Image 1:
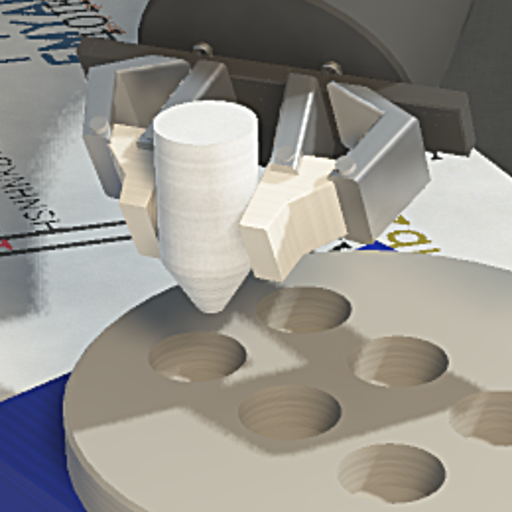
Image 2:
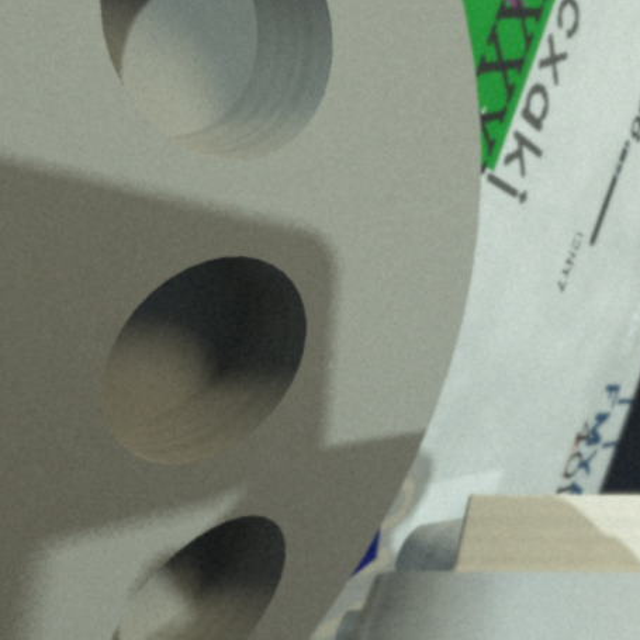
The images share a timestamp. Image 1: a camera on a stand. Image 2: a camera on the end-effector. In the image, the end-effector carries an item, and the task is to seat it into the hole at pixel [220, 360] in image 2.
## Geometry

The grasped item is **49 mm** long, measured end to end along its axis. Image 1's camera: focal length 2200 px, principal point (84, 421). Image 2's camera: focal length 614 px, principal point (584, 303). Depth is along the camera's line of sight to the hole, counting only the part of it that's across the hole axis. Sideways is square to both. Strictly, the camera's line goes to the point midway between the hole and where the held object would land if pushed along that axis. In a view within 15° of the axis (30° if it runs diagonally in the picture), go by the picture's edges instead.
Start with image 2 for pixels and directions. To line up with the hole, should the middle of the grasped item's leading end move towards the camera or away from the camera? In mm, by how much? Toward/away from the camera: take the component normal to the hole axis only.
18.6 mm towards
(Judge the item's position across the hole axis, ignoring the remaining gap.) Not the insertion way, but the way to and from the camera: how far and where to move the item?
18.6 mm closer to the camera
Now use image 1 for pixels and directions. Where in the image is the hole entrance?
(289, 411)
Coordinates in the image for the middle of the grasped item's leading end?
(211, 306)
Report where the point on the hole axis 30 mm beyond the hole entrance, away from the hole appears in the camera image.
(288, 304)
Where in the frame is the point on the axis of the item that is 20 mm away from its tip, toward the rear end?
(208, 233)
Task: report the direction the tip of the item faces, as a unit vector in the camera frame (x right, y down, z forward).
[0.06, 0.84, 0.53]
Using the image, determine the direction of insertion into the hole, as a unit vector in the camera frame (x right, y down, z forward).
[0.06, 0.84, 0.53]
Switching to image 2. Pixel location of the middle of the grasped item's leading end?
(412, 549)
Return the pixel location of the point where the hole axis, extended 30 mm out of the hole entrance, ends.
(429, 456)
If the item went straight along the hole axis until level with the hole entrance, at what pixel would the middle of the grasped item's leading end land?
(267, 473)
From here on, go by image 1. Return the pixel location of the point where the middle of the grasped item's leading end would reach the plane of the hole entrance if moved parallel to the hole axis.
(214, 392)
